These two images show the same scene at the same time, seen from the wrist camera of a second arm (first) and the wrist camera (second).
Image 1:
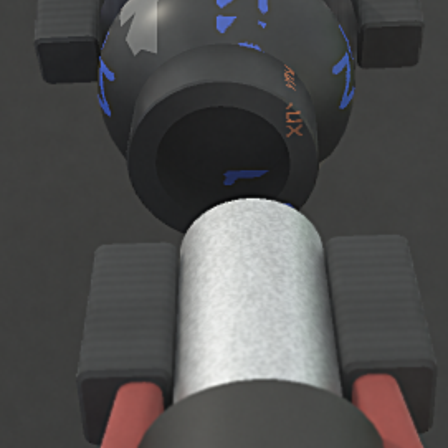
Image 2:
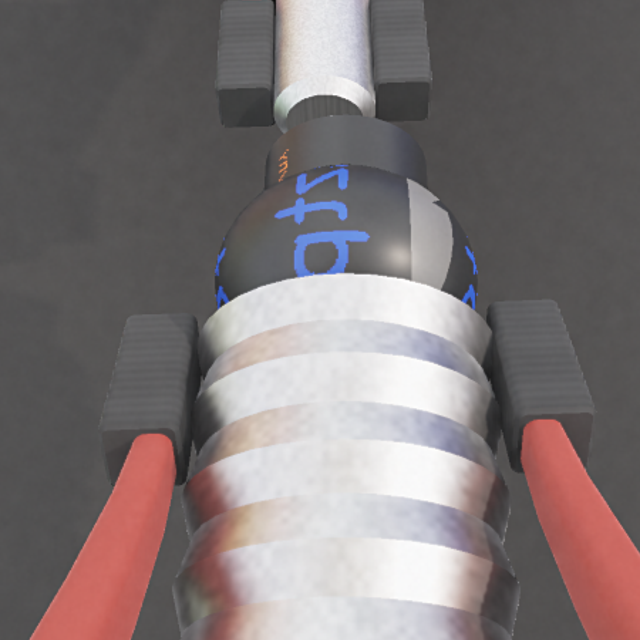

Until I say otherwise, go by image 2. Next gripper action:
Shift the held object 3.0 mm to the left and 3.4 mm further from the camera. Then push it straight on.
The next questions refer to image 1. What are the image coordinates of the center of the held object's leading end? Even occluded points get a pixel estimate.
(222, 164)
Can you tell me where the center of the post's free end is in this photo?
(251, 247)
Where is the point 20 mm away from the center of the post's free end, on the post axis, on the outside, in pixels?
(247, 155)
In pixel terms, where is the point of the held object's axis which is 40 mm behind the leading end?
(229, 23)
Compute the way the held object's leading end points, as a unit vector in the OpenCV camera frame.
[-0.01, 0.54, -0.84]
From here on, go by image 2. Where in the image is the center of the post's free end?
(324, 121)
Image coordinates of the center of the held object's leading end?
(345, 168)
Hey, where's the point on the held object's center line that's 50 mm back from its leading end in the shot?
(345, 491)
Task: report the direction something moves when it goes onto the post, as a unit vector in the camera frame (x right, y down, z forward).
[-0.02, -0.81, 0.59]
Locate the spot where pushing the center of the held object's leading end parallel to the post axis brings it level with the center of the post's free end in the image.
(343, 106)
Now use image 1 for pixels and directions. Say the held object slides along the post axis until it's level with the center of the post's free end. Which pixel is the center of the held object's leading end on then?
(223, 224)
